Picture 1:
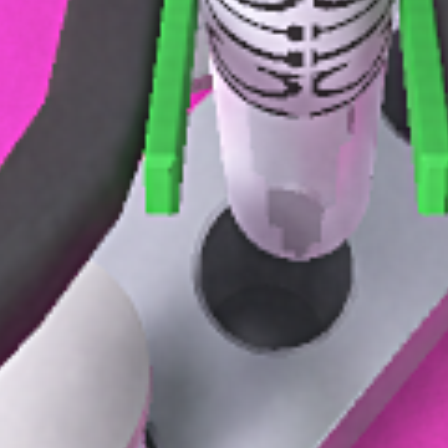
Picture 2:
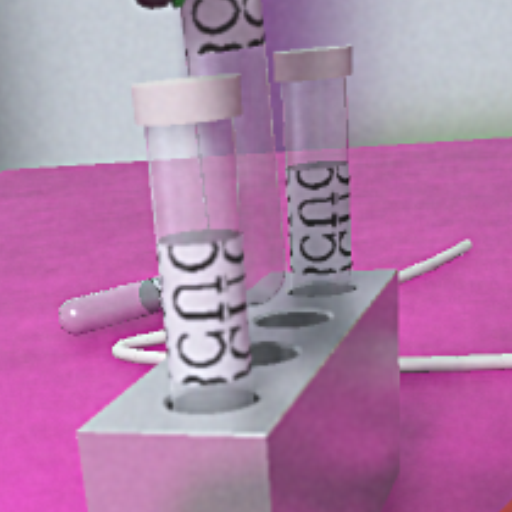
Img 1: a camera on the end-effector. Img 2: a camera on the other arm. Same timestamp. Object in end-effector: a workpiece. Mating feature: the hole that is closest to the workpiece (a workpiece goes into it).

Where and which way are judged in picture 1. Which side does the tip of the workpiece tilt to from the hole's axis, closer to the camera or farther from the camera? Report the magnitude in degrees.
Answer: 1° farther
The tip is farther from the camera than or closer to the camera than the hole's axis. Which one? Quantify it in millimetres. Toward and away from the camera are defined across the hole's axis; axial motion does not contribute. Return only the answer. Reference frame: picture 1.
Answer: 4 mm farther
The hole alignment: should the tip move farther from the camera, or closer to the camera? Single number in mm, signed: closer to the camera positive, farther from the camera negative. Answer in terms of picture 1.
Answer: 4
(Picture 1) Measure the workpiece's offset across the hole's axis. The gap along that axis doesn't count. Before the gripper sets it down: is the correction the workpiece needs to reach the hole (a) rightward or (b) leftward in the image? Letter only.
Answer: b
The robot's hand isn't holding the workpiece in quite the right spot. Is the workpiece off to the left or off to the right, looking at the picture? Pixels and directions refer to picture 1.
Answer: It's off to the right.
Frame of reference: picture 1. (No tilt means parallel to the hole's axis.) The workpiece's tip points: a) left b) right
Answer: b
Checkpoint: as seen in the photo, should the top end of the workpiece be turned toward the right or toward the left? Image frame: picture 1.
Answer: right
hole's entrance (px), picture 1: [276, 265]
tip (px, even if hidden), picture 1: [298, 202]
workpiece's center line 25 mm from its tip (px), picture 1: [298, 124]
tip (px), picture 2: [253, 304]
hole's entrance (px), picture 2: [256, 353]
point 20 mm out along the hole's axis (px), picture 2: [250, 255]
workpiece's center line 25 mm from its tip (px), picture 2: [239, 179]
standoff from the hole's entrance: 9 mm
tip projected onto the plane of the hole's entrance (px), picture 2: [256, 348]
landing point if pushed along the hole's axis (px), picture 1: [294, 227]
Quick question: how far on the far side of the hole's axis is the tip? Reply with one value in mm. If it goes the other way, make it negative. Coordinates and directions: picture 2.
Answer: 5
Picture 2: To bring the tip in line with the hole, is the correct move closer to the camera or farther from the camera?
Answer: closer
